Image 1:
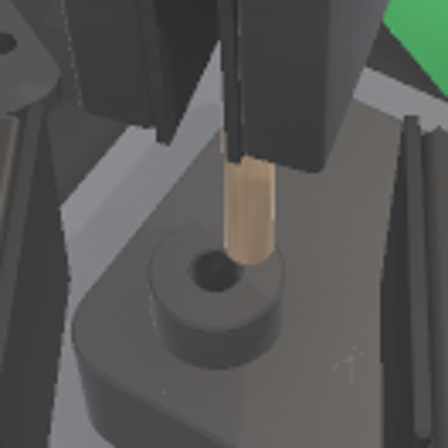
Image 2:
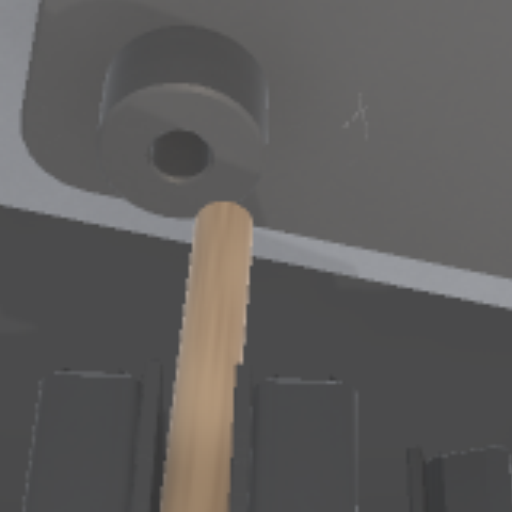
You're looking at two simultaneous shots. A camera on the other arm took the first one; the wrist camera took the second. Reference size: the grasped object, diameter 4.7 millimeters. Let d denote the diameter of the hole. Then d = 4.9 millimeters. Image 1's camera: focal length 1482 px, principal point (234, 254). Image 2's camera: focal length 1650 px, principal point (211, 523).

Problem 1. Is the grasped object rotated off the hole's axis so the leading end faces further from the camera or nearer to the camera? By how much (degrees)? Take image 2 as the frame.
Further, 5 degrees

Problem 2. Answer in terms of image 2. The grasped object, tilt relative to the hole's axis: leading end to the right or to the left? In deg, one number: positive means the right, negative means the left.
1

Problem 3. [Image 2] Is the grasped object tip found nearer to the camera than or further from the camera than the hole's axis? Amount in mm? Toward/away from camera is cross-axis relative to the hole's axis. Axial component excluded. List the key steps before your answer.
Image 2: leading end at (224, 222), hole at (180, 156)
Image 1: leading end at (249, 249), hole at (216, 269)
Let g be the gap along the axis, d the offset away from image 2's camera, and s the offset to the right in image 2
s ≈ 4.0 mm
In image 2 it looks 4.7 mm out along the axis: 0.63 g + 0.77 d - 0.02 s = 4.7
In image 1 it looks 1.8 mm out along the axis: 0.56 g - 0.74 d - 0.37 s = 1.8
Solving: g = 6.8 mm, d = 0.7 mm
Final answer: Further, 0.7 mm
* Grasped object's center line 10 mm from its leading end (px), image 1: (249, 178)
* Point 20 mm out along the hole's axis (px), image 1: (209, 145)
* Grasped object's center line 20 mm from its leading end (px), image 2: (207, 389)
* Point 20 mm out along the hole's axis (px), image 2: (163, 330)
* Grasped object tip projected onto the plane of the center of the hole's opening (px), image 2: (228, 167)
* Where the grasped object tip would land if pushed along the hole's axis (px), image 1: (249, 287)
